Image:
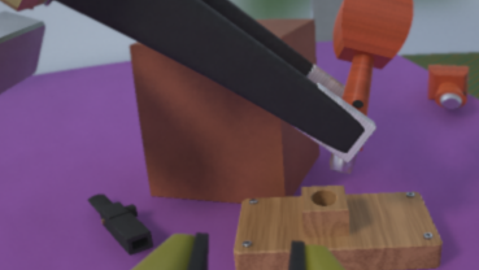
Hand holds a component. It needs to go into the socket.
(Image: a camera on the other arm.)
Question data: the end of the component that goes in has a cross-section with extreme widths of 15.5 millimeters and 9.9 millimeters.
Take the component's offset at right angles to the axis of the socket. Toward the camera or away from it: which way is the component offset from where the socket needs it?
Toward
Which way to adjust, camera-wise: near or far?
Far.
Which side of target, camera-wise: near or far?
Near.
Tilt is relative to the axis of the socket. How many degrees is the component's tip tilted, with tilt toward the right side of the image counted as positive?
-13°
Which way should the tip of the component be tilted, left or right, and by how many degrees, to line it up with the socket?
Right, 13 degrees
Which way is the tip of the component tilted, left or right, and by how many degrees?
Left, 13 degrees
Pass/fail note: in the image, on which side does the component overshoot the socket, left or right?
Right
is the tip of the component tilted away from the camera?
no
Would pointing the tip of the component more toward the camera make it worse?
Yes
